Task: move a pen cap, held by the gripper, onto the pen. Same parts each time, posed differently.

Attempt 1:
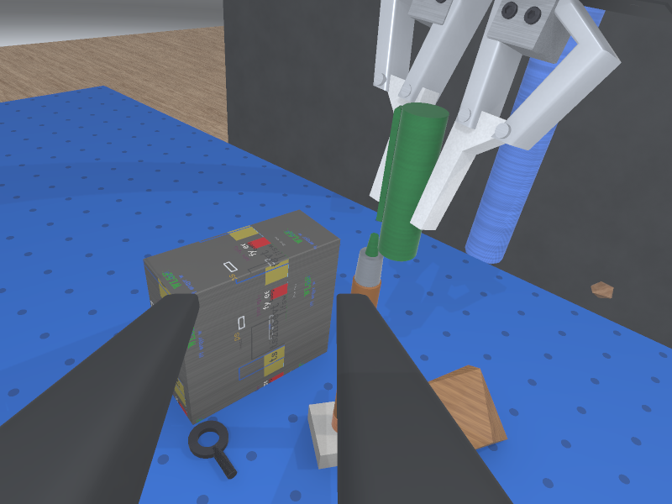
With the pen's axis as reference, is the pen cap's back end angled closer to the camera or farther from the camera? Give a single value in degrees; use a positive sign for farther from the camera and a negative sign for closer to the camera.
0
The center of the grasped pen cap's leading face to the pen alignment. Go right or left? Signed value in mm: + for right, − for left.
-10
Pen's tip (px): (374, 235)

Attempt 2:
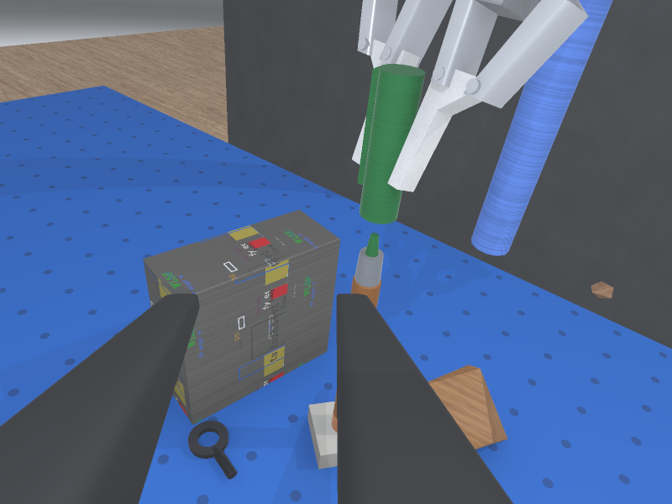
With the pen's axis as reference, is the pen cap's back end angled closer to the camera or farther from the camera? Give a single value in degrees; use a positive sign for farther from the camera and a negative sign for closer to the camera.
0
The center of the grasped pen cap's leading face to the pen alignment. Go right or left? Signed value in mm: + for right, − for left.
0
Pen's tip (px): (374, 235)

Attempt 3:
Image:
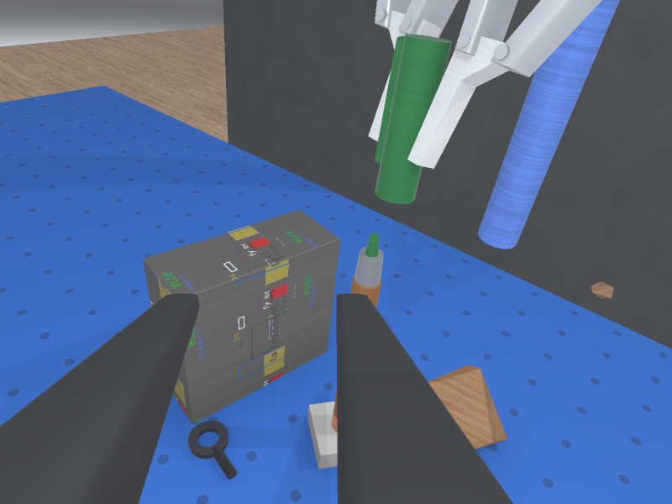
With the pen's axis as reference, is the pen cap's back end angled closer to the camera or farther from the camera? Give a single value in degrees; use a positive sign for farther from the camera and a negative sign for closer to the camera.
4
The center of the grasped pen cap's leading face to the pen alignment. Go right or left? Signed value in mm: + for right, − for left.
-5
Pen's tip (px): (374, 235)

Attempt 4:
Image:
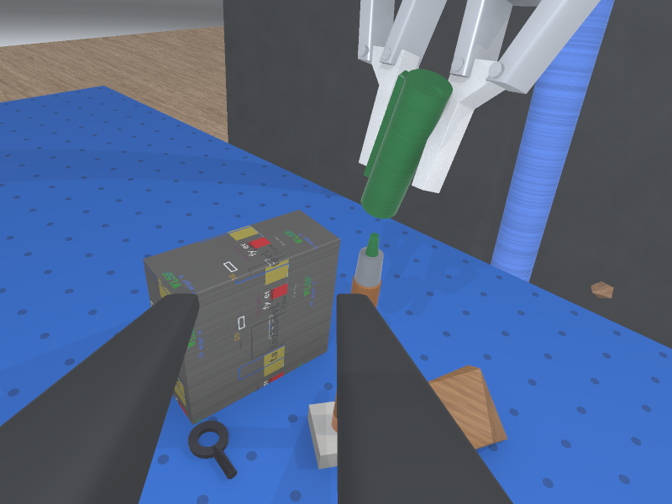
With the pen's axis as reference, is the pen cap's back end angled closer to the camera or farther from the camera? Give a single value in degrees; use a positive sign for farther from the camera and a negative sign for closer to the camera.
-15
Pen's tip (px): (374, 235)

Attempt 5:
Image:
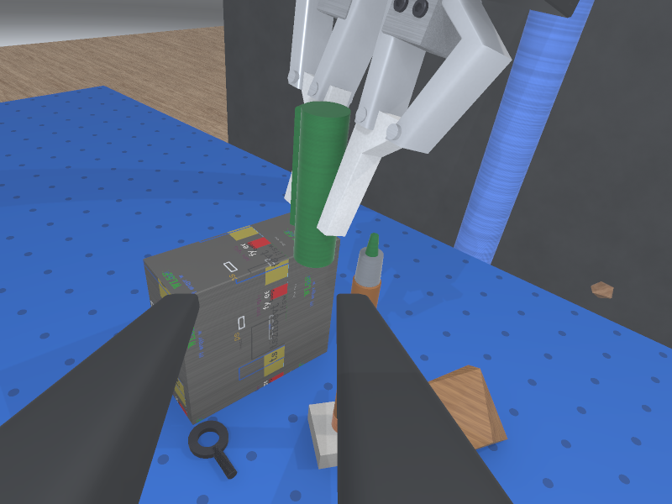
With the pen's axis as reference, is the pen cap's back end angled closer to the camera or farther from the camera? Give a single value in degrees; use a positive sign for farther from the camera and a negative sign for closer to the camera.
0
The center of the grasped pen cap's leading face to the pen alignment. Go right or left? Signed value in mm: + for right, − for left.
24
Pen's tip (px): (374, 235)

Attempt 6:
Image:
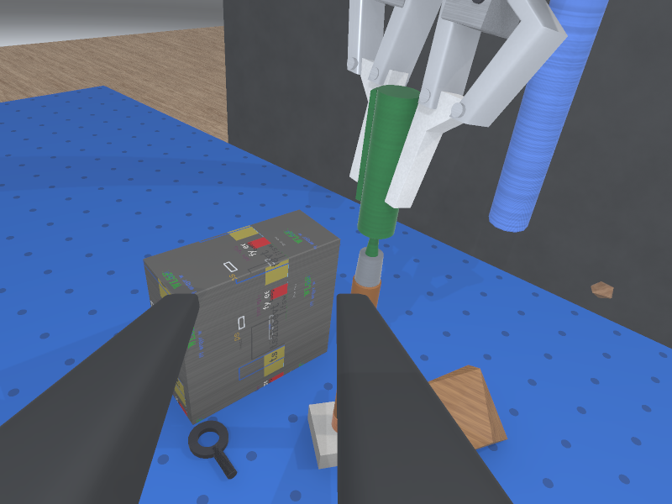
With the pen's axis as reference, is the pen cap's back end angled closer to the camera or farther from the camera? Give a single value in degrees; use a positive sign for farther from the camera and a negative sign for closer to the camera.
0
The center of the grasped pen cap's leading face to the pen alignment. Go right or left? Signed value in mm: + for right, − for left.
0
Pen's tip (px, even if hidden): (374, 235)

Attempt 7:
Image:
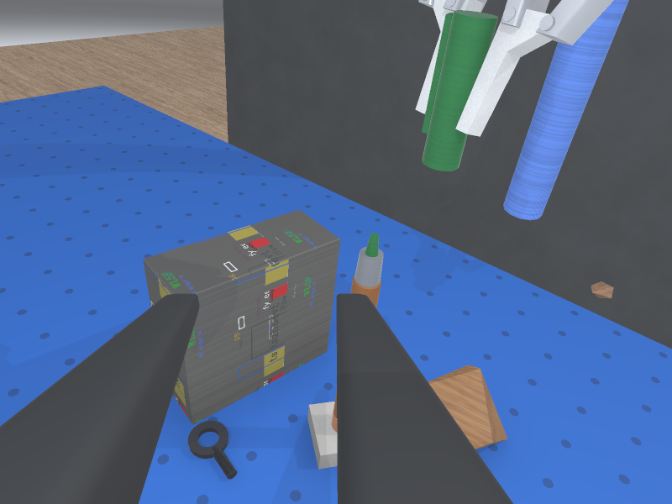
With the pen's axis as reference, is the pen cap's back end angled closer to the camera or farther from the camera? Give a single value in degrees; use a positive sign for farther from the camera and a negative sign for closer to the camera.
0
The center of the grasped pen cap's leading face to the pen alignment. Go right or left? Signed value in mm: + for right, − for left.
-21
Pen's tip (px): (374, 235)

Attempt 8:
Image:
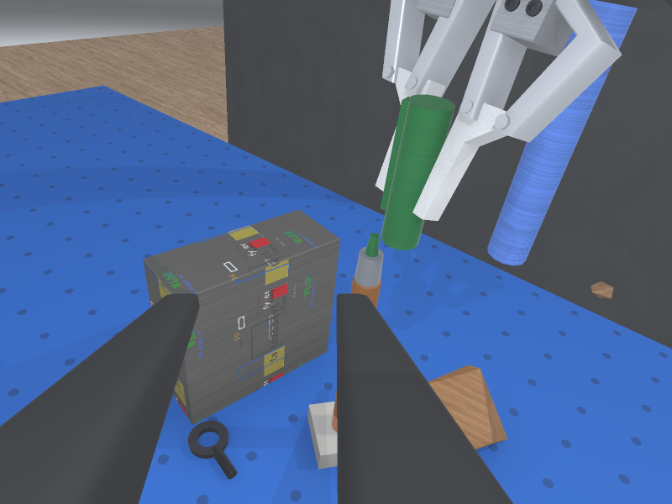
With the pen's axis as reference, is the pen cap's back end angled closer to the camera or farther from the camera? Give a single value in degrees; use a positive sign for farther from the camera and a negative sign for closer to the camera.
-2
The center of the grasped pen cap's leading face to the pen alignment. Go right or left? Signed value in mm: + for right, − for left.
-11
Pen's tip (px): (374, 235)
